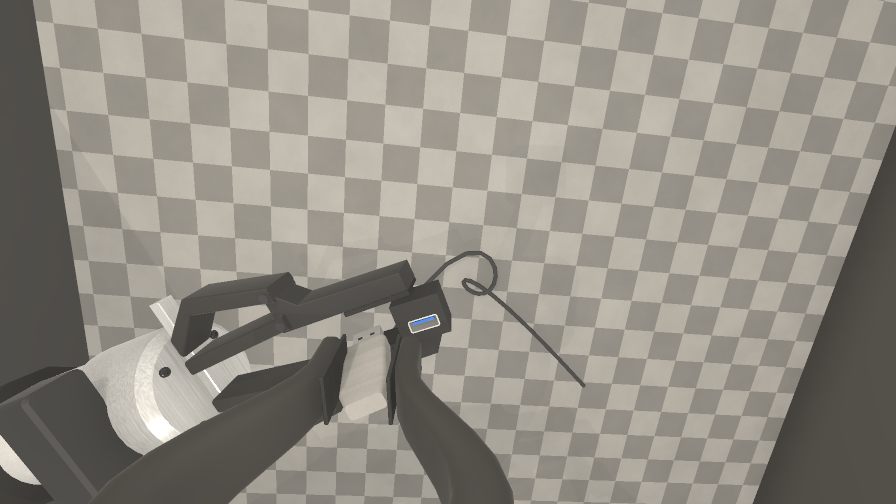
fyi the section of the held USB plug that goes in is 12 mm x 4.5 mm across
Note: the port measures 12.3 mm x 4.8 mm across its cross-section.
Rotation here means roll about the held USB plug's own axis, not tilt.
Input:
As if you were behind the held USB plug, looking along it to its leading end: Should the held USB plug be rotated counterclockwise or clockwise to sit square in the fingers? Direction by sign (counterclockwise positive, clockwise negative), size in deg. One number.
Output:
-19

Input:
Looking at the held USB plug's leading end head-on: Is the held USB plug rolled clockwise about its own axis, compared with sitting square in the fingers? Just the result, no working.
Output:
yes
